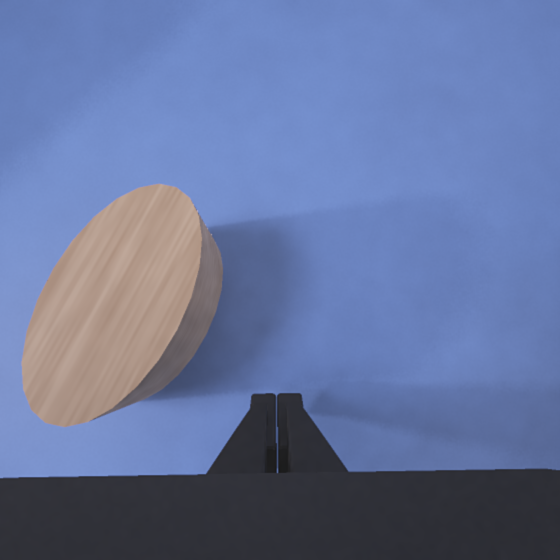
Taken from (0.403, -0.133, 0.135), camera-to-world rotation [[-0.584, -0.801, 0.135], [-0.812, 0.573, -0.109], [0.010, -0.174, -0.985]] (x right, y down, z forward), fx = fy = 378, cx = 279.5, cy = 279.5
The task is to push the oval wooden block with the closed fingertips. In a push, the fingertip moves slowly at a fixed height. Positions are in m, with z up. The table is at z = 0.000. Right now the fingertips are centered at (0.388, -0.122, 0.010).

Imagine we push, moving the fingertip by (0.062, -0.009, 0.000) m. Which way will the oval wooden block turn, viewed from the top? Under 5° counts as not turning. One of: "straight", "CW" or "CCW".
CCW
